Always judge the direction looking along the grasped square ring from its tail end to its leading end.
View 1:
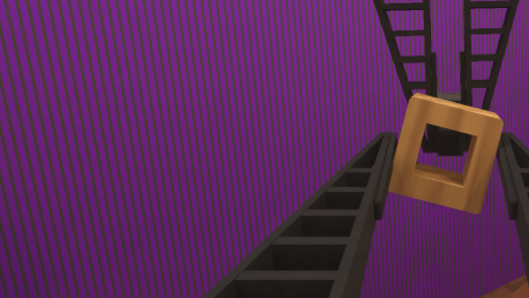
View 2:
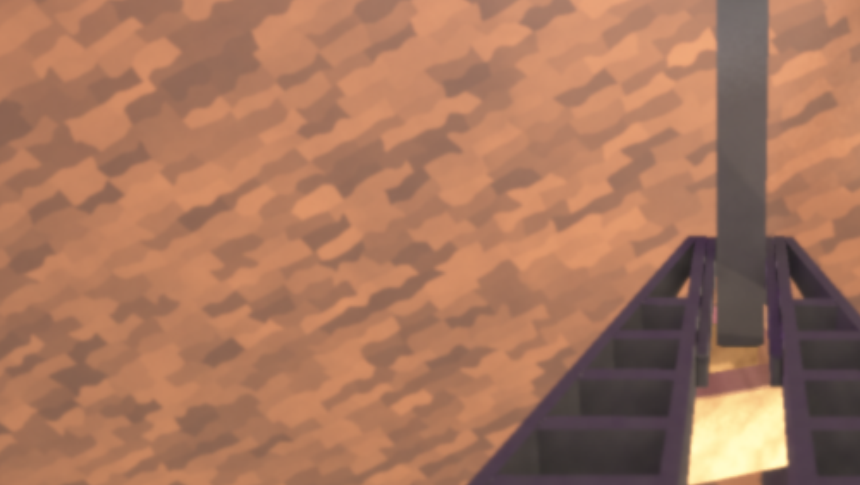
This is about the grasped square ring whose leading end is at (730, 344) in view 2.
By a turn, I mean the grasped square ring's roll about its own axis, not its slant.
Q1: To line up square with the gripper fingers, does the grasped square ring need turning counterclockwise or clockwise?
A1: counterclockwise

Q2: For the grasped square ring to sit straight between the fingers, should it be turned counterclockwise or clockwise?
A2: counterclockwise
